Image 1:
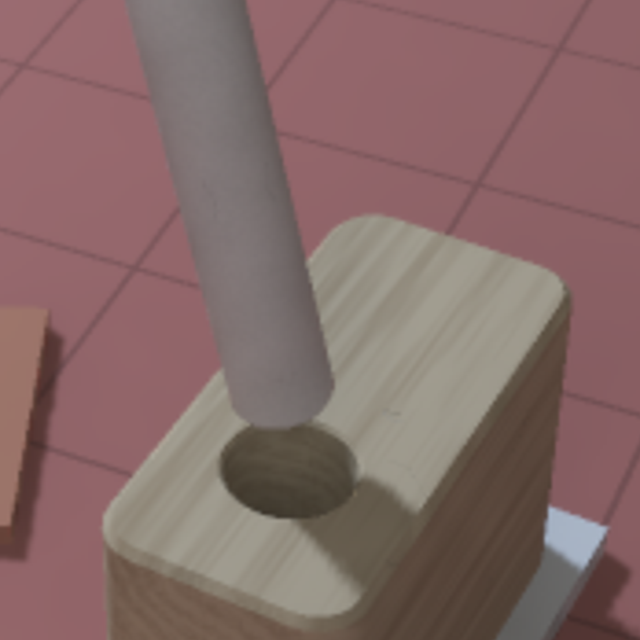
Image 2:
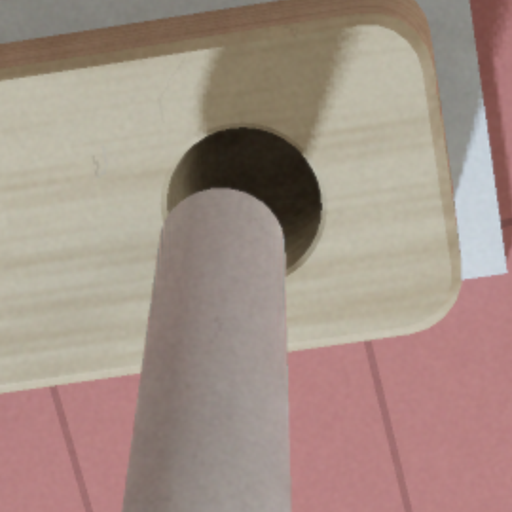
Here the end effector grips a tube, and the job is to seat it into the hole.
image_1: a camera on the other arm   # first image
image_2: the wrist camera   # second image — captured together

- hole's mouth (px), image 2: x=243, y=206
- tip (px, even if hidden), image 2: x=222, y=243
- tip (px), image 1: x=284, y=397
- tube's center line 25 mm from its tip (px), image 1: x=242, y=229
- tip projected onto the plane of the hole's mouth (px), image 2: x=231, y=226
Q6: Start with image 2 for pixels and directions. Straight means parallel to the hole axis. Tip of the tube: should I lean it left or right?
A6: Right.
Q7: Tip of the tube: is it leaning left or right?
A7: Left.
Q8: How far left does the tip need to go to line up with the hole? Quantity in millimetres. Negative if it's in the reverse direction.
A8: -1
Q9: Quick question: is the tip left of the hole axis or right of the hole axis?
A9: left
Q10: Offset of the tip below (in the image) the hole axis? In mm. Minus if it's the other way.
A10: 2
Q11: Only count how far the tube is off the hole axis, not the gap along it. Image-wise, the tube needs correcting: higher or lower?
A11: Higher
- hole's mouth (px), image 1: x=290, y=467
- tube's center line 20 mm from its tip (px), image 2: x=217, y=328
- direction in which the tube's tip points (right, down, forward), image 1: [0.24, 0.79, 0.57]
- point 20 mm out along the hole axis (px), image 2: x=224, y=243
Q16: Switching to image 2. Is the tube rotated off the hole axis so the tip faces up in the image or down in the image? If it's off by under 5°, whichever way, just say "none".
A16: up
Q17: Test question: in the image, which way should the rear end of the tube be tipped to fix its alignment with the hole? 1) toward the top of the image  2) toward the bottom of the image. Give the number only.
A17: 1
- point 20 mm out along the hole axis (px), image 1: x=293, y=342
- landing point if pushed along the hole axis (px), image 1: x=283, y=453
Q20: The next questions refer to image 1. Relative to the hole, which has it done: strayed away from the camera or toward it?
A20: away
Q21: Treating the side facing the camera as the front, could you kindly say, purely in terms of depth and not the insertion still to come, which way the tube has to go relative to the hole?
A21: Toward the front
